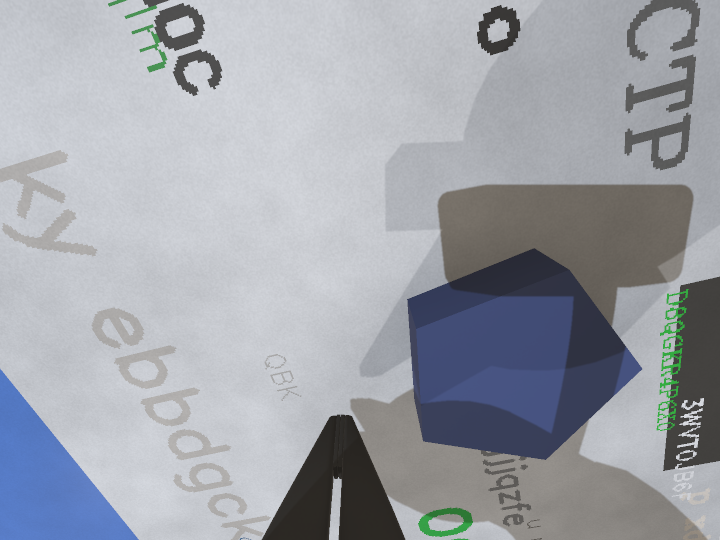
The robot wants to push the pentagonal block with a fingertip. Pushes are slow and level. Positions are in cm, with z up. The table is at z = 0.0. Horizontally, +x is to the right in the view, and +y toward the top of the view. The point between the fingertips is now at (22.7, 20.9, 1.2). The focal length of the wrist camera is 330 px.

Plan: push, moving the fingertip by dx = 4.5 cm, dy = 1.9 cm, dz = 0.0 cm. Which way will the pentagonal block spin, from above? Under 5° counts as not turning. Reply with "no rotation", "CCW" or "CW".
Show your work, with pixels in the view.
The push goes from (341, 420) to (472, 377).
In the view, it goes mostly right.
The center of mass is at (505, 361). Projected to the push's height, it's at (508, 366).
The push's line passes through the center of mass.
Pushing right, through the center of mass, slides it with almost no turn.
Answer: no rotation

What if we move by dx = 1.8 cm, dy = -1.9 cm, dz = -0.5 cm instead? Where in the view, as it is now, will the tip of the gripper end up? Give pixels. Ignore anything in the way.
(387, 446)

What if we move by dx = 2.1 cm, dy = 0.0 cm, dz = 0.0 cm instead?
(399, 419)

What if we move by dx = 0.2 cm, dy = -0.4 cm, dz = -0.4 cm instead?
(348, 420)

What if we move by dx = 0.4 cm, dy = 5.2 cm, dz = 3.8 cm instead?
(346, 368)
